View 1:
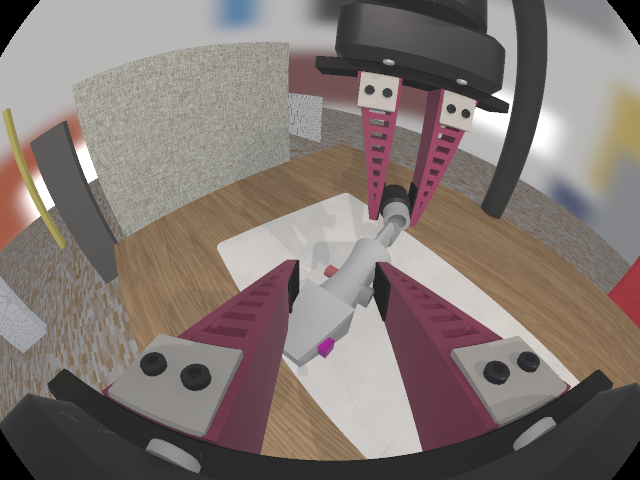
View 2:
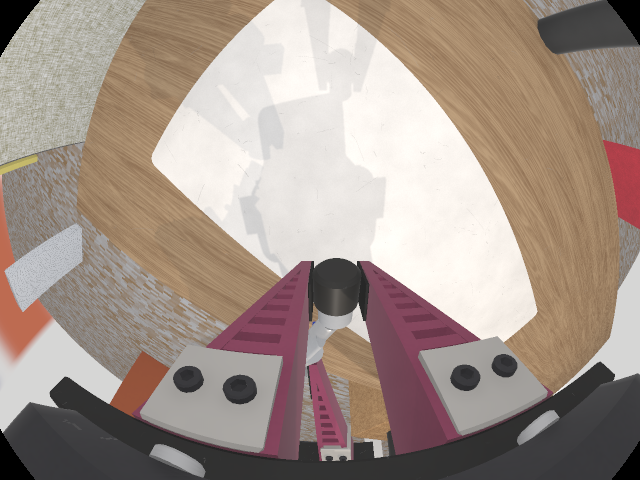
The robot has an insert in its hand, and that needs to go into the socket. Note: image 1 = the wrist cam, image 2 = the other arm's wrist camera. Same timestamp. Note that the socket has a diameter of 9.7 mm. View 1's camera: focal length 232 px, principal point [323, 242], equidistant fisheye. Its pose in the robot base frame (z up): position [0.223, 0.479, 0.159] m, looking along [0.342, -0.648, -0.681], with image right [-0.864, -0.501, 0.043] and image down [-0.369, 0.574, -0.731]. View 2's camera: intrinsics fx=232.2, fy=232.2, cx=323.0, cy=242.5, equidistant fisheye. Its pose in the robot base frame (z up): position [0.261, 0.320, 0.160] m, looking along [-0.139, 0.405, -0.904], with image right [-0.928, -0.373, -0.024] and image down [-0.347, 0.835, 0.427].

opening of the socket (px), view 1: [396, 222]
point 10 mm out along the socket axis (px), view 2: [334, 330]
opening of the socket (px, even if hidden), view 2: [335, 316]
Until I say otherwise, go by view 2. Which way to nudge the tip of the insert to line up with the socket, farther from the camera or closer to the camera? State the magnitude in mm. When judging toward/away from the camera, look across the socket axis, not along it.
0.3 mm closer
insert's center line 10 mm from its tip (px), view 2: [318, 334]
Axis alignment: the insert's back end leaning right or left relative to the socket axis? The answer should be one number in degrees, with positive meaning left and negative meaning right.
29
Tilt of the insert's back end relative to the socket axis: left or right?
left
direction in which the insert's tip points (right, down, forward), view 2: [0.48, -0.75, -0.45]
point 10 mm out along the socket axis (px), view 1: [398, 236]
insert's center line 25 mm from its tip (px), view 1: [368, 259]
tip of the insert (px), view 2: [329, 322]
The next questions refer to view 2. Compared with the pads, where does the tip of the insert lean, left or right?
right
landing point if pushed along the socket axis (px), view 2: [329, 315]
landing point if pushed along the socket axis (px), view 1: [392, 222]
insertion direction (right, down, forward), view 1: [0.15, -0.73, 0.66]
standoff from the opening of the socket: 4.7 mm
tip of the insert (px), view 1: [393, 228]
